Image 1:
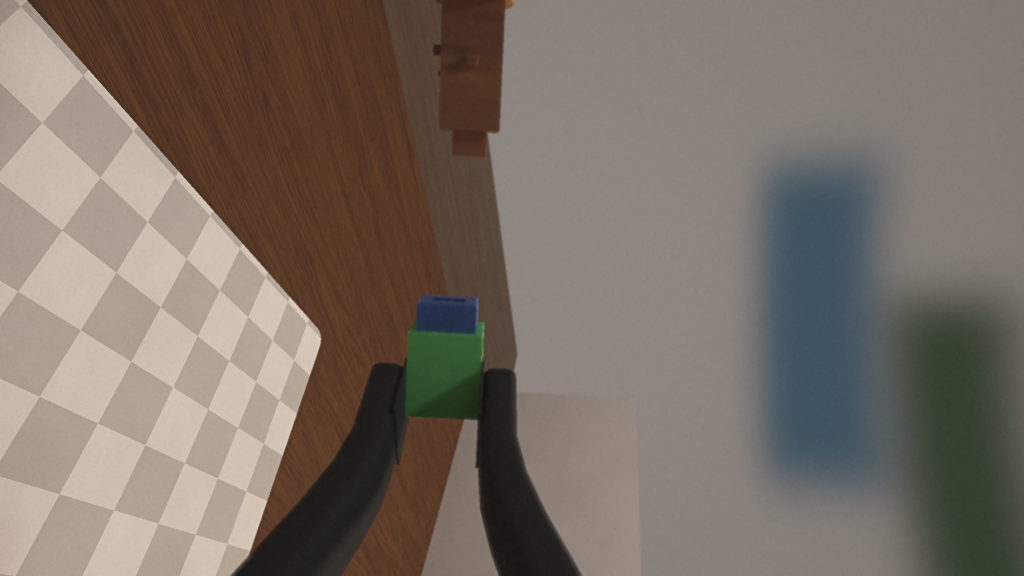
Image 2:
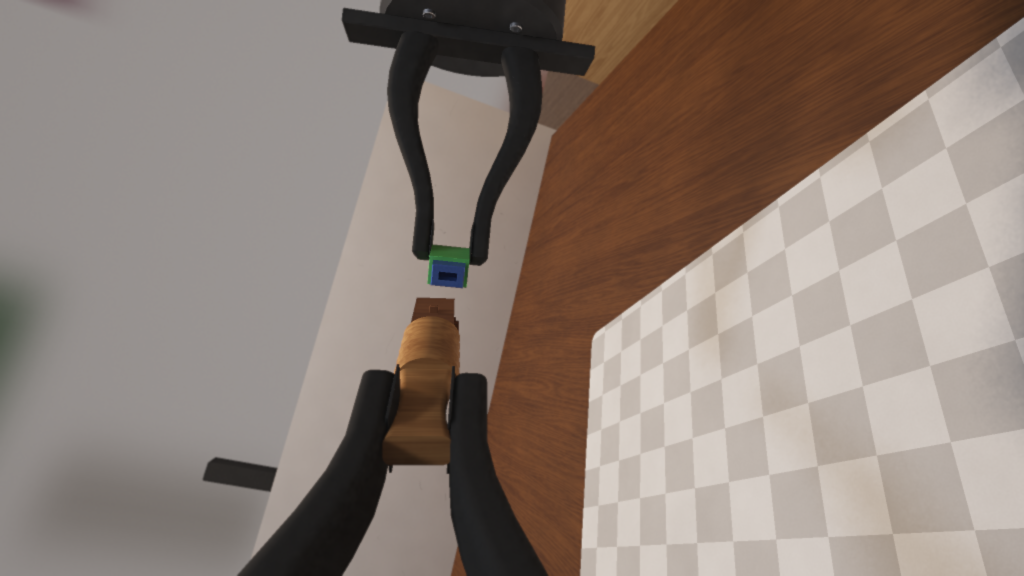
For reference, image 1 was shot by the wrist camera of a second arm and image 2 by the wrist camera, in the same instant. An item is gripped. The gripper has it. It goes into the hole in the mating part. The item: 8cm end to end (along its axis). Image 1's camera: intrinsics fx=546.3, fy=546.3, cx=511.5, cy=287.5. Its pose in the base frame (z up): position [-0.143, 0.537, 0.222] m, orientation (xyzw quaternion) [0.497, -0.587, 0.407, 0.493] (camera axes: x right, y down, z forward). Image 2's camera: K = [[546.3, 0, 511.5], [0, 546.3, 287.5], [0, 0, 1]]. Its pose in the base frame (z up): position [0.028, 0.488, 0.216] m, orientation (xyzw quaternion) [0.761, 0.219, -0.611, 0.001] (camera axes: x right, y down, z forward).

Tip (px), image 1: (468, 156)
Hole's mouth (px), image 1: (448, 299)
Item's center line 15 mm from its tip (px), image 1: (471, 76)
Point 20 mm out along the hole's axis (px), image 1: (452, 203)
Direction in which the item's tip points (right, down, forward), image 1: [-0.05, 0.98, 0.20]
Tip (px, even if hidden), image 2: (436, 302)
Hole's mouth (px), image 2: (447, 276)
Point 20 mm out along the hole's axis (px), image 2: (445, 293)
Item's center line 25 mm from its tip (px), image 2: (432, 333)
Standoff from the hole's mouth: 29.4 mm
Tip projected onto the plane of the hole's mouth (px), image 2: (440, 276)
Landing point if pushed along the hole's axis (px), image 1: (461, 300)
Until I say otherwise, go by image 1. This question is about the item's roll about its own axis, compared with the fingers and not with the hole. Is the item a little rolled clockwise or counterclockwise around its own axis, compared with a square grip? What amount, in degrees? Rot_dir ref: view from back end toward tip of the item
0 deg
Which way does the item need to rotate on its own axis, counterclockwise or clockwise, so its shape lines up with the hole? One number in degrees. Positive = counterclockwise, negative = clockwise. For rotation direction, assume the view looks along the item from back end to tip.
-4
